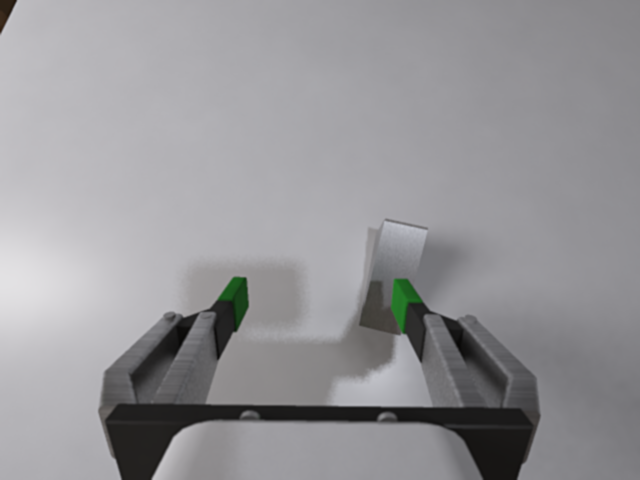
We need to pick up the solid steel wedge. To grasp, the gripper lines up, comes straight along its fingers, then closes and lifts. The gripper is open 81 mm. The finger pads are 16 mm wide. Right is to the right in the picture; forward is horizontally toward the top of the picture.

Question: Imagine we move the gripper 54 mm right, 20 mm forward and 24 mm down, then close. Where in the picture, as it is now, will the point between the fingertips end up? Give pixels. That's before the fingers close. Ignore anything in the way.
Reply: (401, 266)

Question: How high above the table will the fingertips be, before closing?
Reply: 22 mm

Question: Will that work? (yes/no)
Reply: no

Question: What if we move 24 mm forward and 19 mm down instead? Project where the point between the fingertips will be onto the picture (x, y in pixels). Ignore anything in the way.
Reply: (320, 259)

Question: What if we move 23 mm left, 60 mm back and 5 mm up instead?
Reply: (273, 417)

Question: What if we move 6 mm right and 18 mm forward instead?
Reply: (329, 261)
